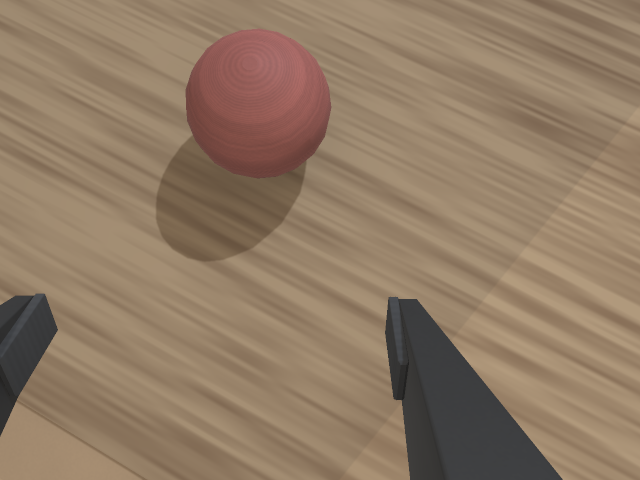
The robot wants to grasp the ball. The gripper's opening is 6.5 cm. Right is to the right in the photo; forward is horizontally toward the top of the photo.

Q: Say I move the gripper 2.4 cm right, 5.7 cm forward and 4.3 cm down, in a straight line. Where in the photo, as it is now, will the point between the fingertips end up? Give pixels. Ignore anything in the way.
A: (335, 143)

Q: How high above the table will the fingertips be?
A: 2.1 cm

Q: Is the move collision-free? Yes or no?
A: No

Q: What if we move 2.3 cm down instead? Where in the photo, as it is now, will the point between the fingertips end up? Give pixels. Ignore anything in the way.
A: (237, 327)

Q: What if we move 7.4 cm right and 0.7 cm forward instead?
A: (596, 279)

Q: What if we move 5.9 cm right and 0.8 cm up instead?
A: (541, 305)

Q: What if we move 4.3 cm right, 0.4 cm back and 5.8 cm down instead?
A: (400, 355)

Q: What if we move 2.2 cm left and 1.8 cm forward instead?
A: (113, 223)

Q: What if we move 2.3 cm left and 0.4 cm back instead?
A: (100, 334)
